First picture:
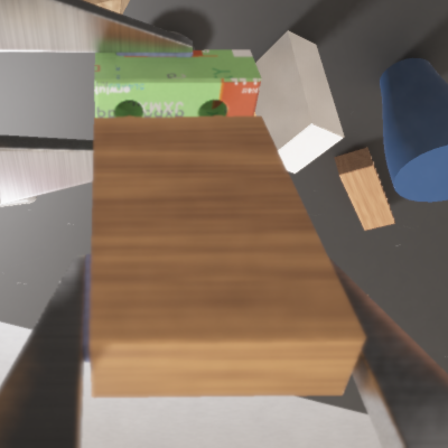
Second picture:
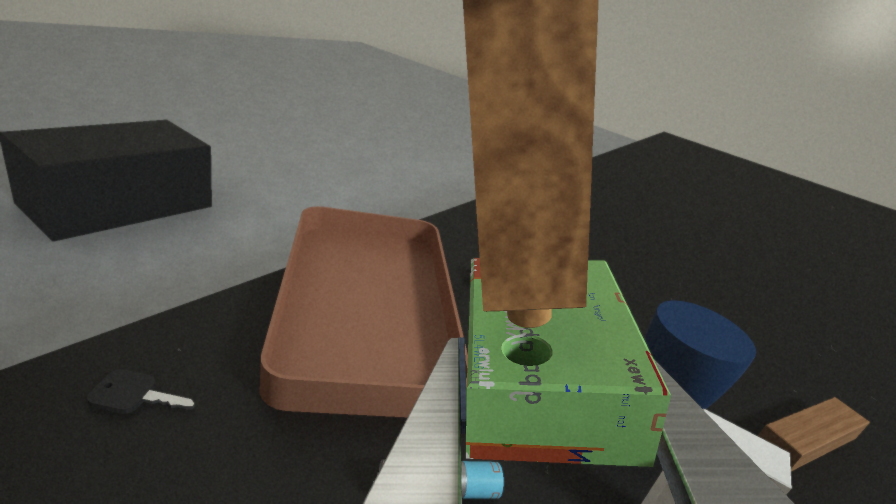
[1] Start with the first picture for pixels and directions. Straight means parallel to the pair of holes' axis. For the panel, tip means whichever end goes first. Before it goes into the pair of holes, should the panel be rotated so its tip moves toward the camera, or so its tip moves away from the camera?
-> It should be rotated so its tip moves toward the camera.
